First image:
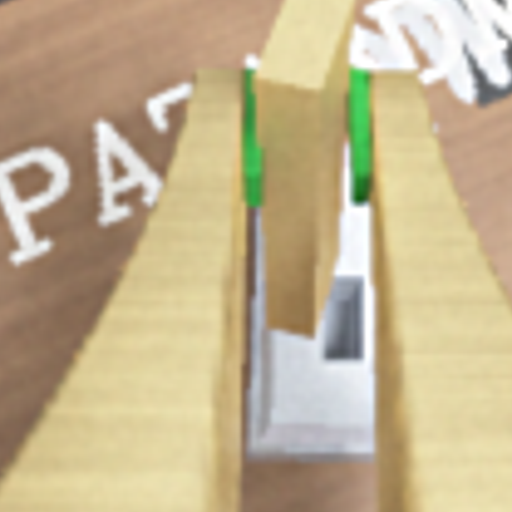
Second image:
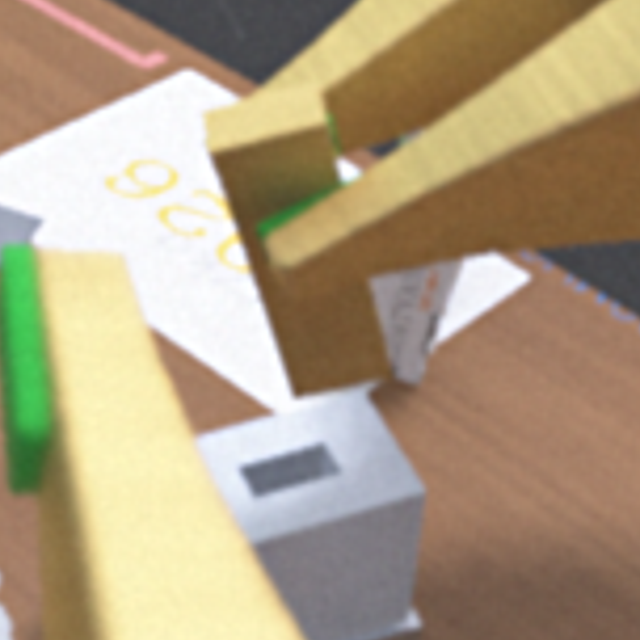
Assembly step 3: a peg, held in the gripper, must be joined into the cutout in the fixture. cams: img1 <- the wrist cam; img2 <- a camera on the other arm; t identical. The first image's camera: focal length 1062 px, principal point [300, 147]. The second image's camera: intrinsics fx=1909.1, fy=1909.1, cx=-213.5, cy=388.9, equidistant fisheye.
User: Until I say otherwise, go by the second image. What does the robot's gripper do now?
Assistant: Tilt the peg's back end 12° right and 13° away from the camera, pivoting on its tip. Turn it 16° counterclockwise, as seen from its back end. Move the peg 6 mm left and 7 mm away from the camera. Then push it straight in.
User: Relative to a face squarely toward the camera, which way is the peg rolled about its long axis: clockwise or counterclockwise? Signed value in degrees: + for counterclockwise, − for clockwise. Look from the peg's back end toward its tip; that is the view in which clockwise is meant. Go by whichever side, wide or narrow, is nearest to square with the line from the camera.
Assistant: -4
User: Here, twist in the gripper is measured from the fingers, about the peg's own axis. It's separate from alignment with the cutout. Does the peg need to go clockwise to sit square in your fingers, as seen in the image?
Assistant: No
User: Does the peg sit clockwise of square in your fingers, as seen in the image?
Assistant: Yes
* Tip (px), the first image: [304, 290]
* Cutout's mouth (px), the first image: [342, 317]
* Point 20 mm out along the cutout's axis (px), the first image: [362, 289]
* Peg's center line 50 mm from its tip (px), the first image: [306, 40]
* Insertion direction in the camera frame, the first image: [-0.10, 0.36, 0.93]
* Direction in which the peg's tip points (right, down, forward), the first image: [0.00, 0.61, 0.79]
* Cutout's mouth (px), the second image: [289, 469]
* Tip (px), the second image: [339, 369]
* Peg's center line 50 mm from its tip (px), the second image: [264, 122]
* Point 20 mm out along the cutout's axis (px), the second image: [294, 370]
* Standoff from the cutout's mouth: 27 mm
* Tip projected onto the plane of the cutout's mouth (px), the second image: [329, 508]
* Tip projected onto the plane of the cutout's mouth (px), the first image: [286, 329]
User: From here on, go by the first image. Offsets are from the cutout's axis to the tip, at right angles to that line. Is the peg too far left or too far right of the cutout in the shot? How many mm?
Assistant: Left, 9 mm
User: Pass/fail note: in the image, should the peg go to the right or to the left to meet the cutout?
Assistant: To the right
